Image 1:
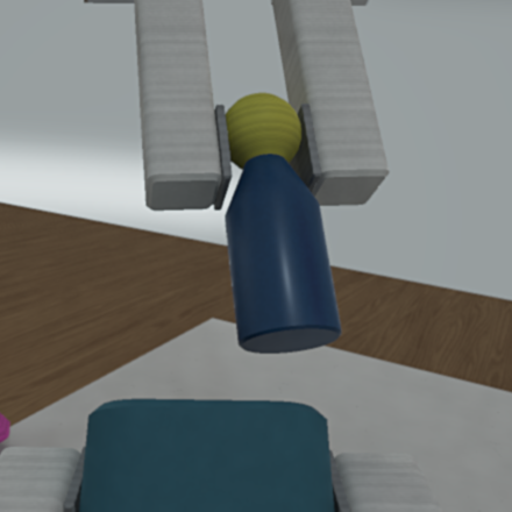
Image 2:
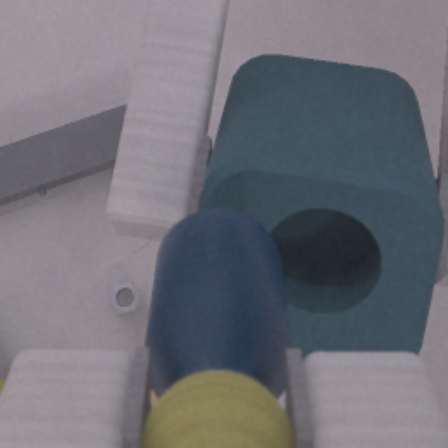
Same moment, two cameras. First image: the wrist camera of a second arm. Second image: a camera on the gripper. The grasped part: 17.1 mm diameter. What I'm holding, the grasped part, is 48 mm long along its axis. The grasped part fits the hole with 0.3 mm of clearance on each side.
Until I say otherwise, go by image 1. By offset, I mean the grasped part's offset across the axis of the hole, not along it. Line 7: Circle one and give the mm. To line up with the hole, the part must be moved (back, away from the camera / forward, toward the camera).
Back, away from the camera, 3 mm
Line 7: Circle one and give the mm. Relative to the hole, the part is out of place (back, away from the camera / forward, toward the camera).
Forward, toward the camera, 3 mm
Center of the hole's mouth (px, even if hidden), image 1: (200, 420)
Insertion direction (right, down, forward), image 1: [-0.02, 0.87, -0.49]
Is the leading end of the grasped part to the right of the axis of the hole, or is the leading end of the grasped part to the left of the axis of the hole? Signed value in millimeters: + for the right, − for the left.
15
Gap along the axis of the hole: 12 mm
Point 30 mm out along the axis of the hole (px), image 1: (203, 254)
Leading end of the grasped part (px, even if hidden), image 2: (218, 265)
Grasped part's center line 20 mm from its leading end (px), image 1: (274, 230)
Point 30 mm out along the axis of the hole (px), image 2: (318, 393)
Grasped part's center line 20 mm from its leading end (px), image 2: (218, 343)
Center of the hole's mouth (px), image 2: (321, 261)
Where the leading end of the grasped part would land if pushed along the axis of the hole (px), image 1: (294, 416)
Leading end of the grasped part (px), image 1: (290, 342)
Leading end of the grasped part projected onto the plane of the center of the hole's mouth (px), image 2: (227, 222)
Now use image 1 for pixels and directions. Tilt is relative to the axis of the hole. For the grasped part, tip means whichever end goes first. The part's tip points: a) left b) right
b
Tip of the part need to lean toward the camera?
Yes
